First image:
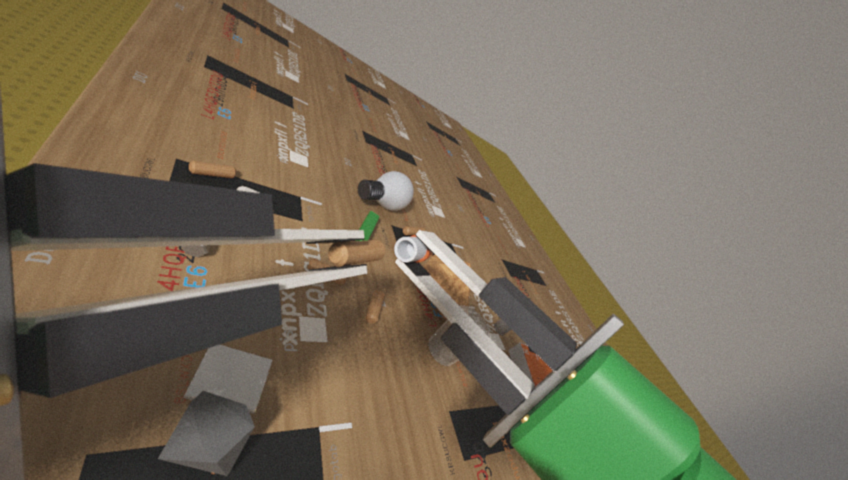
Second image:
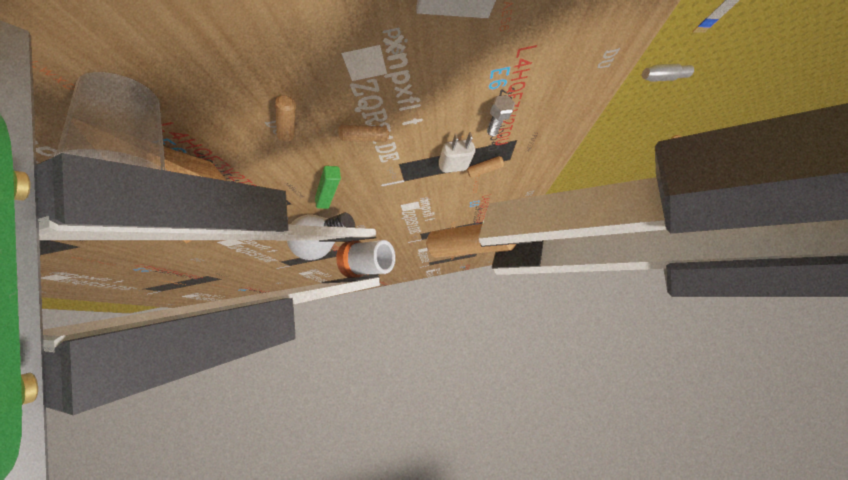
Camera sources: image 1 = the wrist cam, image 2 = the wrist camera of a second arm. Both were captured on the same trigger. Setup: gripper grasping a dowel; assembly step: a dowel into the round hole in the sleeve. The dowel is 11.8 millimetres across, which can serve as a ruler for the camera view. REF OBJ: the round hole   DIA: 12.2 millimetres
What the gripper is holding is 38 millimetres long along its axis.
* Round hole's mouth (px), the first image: (405, 249)
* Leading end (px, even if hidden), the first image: (378, 250)
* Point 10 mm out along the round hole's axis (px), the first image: (397, 250)
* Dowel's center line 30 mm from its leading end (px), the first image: (345, 253)
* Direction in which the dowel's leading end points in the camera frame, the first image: [0.42, -0.03, 0.91]
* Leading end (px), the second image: (430, 244)
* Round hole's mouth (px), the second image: (385, 256)
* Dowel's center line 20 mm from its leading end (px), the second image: (471, 239)
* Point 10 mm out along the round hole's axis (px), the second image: (402, 255)
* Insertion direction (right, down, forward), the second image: [-0.84, 0.09, 0.53]
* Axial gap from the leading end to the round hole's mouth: 22.0 mm
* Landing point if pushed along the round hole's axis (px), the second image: (391, 248)
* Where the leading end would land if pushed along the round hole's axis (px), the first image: (396, 248)
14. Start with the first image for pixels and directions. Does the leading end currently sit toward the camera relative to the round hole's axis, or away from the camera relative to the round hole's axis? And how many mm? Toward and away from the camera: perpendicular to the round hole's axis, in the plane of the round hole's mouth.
Away, 6.3 mm
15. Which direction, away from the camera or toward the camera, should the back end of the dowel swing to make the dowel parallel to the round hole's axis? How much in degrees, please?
Toward, 1 deg
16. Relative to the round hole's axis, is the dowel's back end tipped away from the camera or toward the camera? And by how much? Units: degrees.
Away, 1 deg
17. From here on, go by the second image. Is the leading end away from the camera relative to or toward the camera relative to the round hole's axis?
Away
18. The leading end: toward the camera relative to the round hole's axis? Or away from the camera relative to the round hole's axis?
Away
